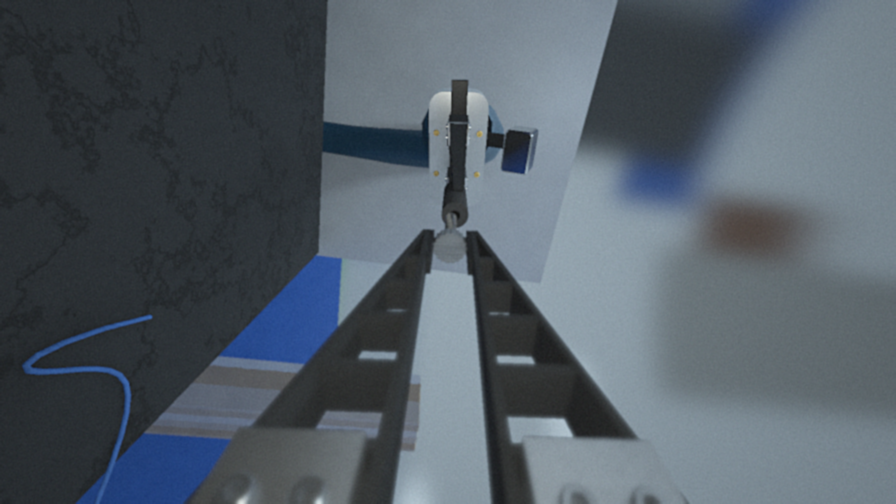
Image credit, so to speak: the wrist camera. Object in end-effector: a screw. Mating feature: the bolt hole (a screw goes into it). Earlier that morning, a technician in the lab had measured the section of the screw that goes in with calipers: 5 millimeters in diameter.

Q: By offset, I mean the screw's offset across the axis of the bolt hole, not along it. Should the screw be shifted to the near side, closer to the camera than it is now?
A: No
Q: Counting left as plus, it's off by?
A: 1.9 mm
